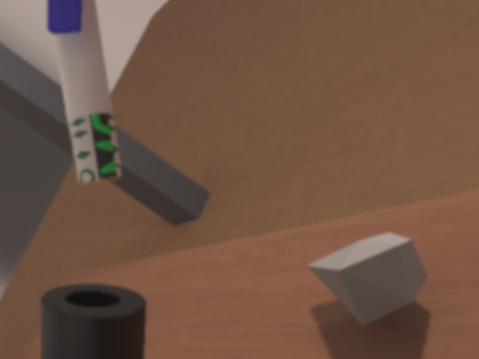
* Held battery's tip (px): [100, 181]
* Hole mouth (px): [92, 298]
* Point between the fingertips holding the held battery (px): [70, 38]
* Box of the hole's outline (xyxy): [65, 289, 120, 307]
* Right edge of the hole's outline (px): [120, 298]
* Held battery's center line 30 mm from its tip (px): [80, 53]
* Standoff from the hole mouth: 28.1 mm
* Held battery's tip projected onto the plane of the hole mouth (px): [97, 295]
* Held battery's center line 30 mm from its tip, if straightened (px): [102, 45]
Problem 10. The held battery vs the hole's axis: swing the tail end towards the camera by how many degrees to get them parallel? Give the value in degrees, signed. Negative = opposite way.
8
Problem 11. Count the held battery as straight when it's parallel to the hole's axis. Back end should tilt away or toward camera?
toward
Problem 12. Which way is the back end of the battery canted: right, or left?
It's canted left.
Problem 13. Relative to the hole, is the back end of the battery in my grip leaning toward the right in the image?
No
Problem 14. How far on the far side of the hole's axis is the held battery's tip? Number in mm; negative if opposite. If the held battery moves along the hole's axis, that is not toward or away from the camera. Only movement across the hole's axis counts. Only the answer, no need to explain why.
2.5
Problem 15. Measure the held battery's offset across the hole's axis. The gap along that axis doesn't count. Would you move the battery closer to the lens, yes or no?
Yes
